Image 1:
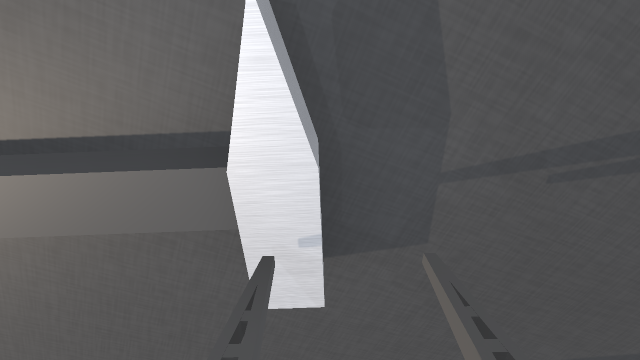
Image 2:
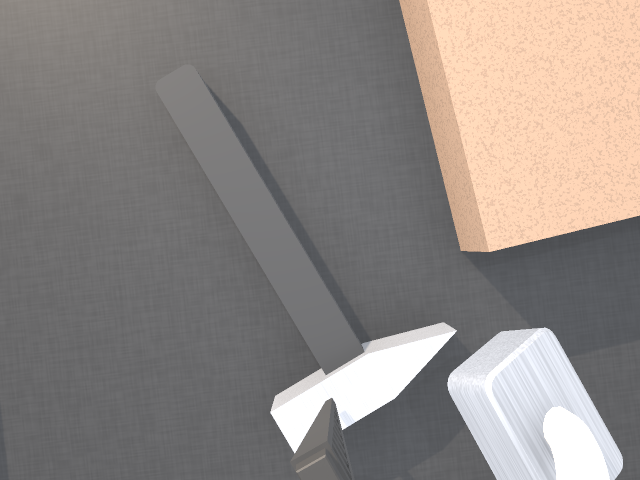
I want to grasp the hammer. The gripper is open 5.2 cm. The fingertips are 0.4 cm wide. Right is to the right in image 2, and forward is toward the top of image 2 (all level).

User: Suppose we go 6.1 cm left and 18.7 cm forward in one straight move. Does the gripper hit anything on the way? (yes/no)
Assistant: no
